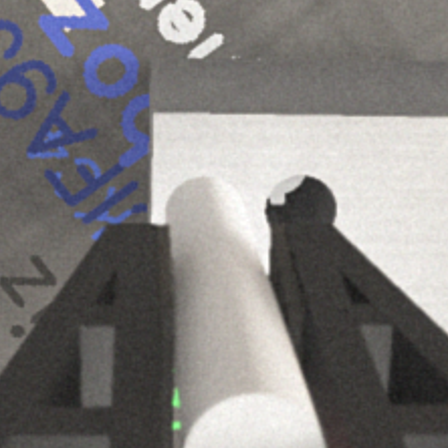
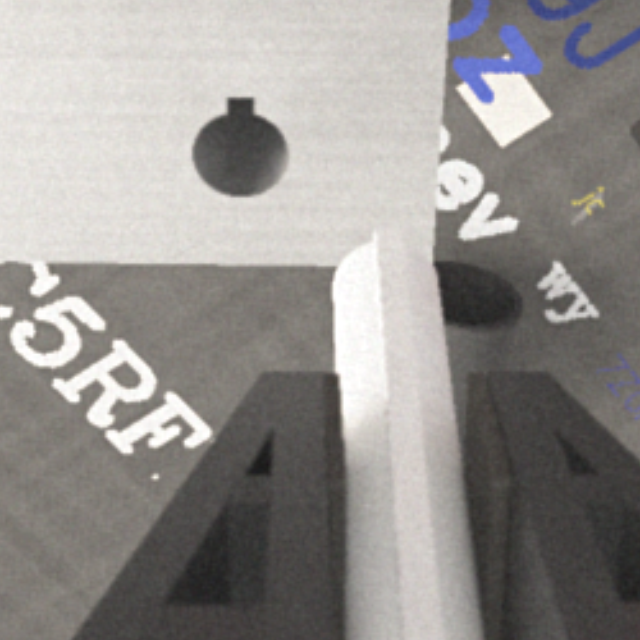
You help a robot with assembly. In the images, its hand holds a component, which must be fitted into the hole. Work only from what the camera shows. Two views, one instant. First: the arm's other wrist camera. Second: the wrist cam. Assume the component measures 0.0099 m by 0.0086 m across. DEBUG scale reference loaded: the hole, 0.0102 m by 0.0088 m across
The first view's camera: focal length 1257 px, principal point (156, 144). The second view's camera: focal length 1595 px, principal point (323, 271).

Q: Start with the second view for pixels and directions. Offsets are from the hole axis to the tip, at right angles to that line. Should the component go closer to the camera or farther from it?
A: Closer

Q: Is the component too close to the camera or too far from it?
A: Too far

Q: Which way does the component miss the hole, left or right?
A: right

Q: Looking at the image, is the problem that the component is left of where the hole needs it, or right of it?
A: It's right of it.
